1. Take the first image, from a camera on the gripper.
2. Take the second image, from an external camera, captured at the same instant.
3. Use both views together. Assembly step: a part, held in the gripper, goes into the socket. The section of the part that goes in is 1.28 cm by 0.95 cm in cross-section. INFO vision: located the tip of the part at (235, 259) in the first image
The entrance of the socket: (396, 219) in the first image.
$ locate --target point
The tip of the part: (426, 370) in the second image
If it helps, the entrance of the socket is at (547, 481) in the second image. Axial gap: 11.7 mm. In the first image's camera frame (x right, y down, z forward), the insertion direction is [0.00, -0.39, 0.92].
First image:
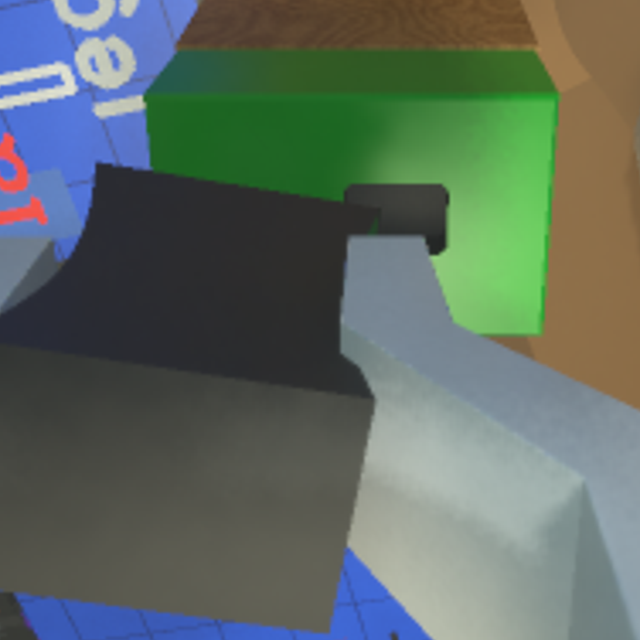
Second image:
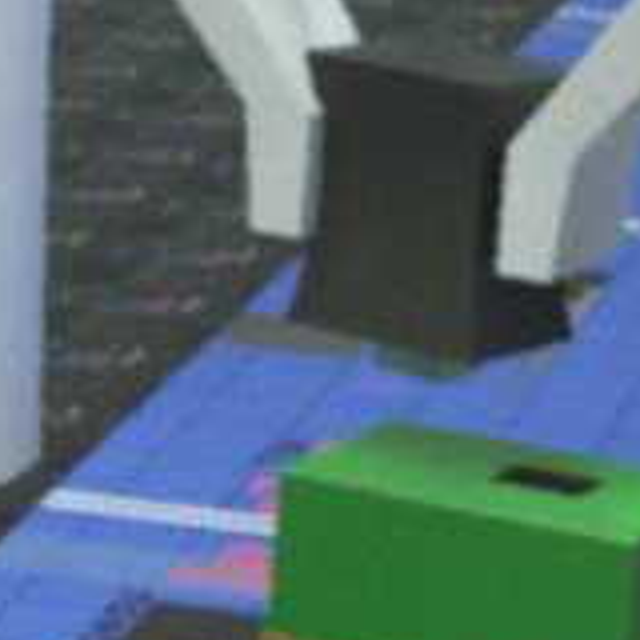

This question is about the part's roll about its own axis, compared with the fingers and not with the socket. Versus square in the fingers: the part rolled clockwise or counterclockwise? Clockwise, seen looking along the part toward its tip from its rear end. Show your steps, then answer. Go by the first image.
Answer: Across its tip, its midline runs from (183, 251) to (286, 267)
Square in the fingers, that would run from (183, 259) to (286, 259)
So it's rolled about 10° clockwise
So: Clockwise

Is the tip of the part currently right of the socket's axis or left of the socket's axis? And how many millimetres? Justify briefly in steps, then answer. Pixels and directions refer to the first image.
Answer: Tip at (235, 259), socket at (396, 219)
Gap along the axis ≈ 11.7 mm
Pushed straight in, it lands at (248, 219)
Its miss has a component of 146.1 px left
Scale that way ≈ 7.81 px/mm
Offset = 146.1 / 7.81 = 18.7 mm
So: Left, 18.7 mm

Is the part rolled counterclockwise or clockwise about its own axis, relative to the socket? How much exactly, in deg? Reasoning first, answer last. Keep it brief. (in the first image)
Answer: Across its tip, its midline runs from (183, 251) to (286, 267)
Matched to the socket, that would run from (183, 259) to (286, 259)
So it's rolled about 10° clockwise
So: Clockwise, 10°
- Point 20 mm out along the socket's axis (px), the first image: (397, 293)
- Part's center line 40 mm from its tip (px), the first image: (161, 480)
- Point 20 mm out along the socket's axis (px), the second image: (561, 334)
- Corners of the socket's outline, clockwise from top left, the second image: (486, 480), (517, 463), (608, 482), (579, 498)
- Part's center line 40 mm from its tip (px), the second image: (450, 75)
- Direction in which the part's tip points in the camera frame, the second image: [-0.09, 0.98, 0.20]
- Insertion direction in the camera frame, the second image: [-0.09, 0.97, 0.20]
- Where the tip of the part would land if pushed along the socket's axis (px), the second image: (419, 455)
